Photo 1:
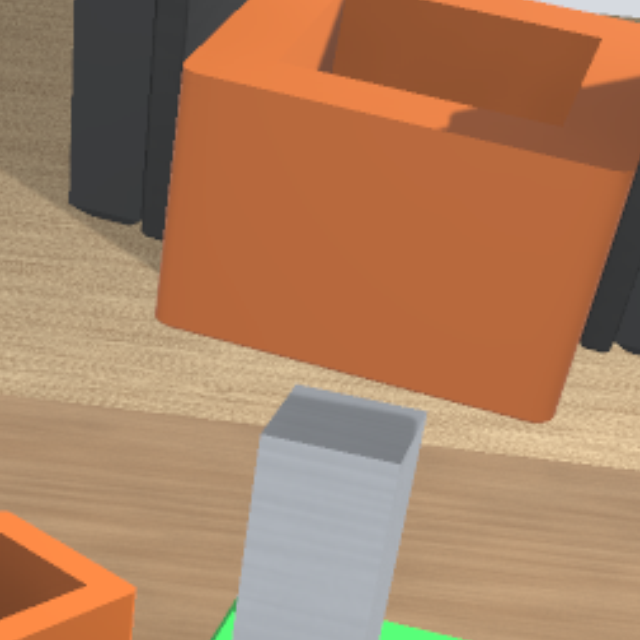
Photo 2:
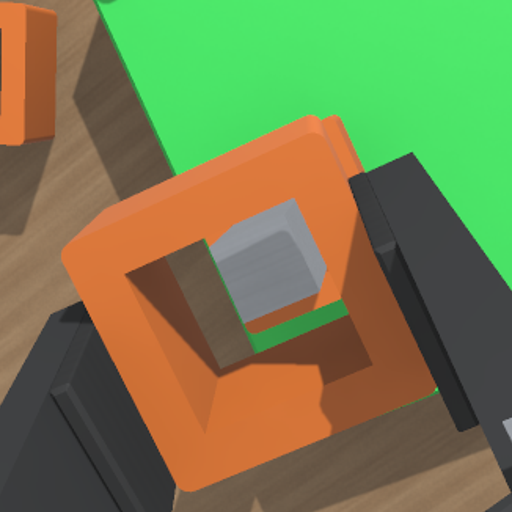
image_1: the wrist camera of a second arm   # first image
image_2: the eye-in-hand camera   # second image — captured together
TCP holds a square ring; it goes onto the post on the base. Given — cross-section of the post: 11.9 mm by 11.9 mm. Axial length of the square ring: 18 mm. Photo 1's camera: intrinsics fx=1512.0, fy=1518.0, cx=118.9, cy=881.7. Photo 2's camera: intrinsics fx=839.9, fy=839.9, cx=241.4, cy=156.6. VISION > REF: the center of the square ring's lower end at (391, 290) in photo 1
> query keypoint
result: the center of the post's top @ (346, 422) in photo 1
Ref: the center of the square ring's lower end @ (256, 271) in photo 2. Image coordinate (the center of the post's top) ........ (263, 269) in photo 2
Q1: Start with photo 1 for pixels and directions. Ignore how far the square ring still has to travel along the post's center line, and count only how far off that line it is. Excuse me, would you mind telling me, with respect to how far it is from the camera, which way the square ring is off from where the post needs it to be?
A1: Too far from the camera
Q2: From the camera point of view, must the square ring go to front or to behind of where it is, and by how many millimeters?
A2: To front, 1.5 mm
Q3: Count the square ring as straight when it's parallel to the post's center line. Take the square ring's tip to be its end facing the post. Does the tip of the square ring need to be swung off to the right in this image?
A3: Yes.
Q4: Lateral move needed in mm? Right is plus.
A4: -1.8 mm
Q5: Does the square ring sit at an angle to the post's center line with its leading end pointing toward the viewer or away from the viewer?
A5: Away
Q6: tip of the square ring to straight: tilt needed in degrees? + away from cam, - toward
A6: -6°
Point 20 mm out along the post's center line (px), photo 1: (390, 171)
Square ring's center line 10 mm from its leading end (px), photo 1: (420, 163)
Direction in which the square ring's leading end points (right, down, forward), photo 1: [-0.09, 0.68, 0.73]
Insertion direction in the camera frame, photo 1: [-0.07, 0.76, 0.64]
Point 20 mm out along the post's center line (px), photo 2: (240, 306)
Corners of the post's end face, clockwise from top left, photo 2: (208, 247), (284, 214), (319, 292), (243, 323)
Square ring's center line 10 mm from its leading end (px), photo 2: (252, 295)
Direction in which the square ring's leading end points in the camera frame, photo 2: [0.07, -0.15, 0.99]
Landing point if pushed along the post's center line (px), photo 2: (268, 254)
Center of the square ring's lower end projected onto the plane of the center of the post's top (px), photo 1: (367, 418)
